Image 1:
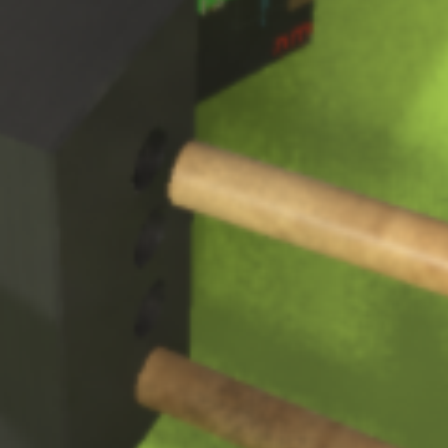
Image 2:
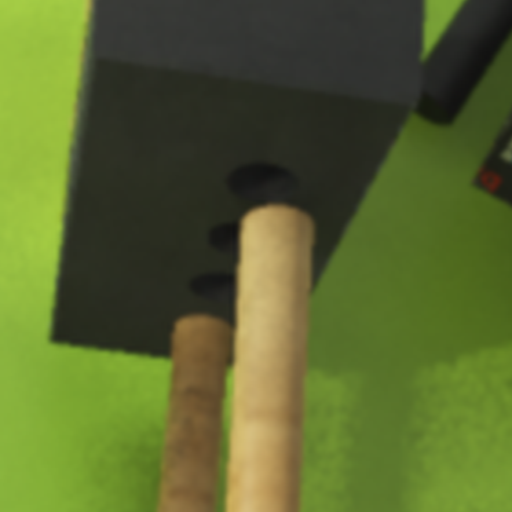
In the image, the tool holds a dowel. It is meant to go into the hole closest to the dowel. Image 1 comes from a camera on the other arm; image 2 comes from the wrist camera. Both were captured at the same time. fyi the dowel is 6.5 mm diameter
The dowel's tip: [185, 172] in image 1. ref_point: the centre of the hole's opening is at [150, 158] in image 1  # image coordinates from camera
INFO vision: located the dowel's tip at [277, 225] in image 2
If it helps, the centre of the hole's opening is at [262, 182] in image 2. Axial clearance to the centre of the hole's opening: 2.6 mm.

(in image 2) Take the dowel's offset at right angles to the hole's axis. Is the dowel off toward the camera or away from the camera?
away from the camera

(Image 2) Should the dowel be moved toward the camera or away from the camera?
toward the camera

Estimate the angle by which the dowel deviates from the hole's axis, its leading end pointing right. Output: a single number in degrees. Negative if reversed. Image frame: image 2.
-2

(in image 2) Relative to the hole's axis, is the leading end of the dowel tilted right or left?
left

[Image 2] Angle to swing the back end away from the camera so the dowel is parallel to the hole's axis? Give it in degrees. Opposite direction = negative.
+2

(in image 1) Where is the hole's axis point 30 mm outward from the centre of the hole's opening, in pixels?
[446, 270]

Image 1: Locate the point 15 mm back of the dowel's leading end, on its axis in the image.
[329, 219]

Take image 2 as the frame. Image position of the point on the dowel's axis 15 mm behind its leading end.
[270, 373]

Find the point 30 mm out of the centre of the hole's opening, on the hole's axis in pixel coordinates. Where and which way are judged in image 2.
[236, 493]

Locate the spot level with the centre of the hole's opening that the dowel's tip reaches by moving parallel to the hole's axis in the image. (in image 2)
[279, 199]

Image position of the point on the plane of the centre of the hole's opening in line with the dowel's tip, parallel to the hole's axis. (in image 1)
[161, 163]
